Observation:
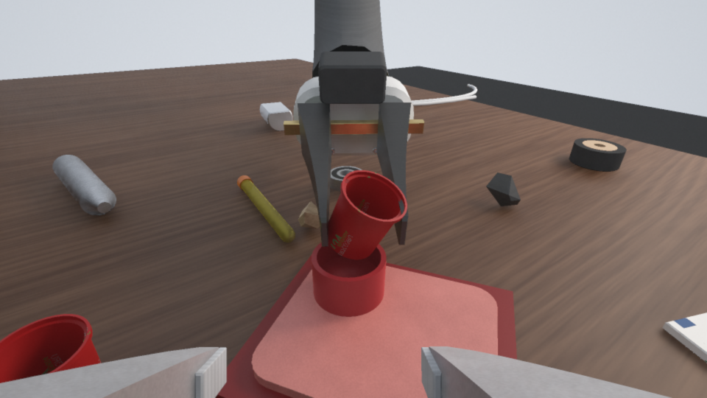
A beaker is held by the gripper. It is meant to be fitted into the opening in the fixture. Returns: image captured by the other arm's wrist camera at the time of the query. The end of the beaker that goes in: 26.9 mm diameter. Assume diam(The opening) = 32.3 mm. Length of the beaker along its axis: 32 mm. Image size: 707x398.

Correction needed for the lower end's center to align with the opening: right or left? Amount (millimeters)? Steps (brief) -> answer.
Lower end at (350, 237), opening at (348, 255)
Gap along the axis ≈ 5.8 mm
Pushed straight in, it lands at (350, 246)
Its miss has a component of 1.2 px right
Scale that way ≈ 1.97 px/mm
Offset = 1.2 / 1.97 = 0.6 mm
Answer: left, 0.6 mm
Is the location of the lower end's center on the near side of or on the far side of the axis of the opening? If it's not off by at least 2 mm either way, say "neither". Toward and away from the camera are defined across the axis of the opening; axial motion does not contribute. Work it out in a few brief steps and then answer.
Lower end at (350, 237), opening at (348, 255)
Gap along the axis ≈ 5.8 mm
Pushed straight in, it lands at (350, 246)
Its miss has a component of 9.0 px to the far side
Scale that way ≈ 1.2 px/mm
Offset = 9.0 / 1.2 = 7.5 mm
Answer: far side
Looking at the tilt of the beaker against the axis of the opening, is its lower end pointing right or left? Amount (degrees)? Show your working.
Lower end at (350, 237)
30 mm back along its center line: (373, 197)
If it were straight, that would be at (350, 184)
The difference has a component of 22.8 px right
At about 2.16 px/mm, that's 22.8 / 2.16 = 10.6 mm
Its rear end leans asin(10.6 / 30) = 21° that way, so its lower end points left
Answer: left, 21°
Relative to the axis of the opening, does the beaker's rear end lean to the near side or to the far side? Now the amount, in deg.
near side, 14°
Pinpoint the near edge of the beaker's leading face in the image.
(347, 258)
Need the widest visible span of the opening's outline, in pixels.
64 px
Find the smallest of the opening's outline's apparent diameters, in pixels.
40 px
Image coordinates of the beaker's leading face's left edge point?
(325, 231)
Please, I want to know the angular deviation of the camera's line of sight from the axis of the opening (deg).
52°
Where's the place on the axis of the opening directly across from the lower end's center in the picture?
(348, 246)
